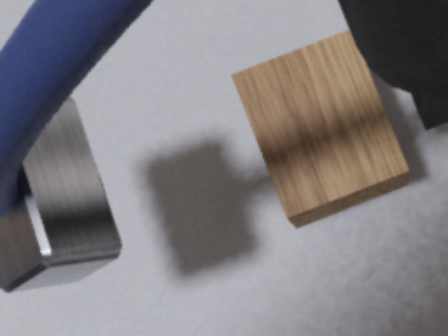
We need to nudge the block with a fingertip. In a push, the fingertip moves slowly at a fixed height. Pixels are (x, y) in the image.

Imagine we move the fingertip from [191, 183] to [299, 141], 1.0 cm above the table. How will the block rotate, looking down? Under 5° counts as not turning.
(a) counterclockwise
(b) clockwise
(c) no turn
c
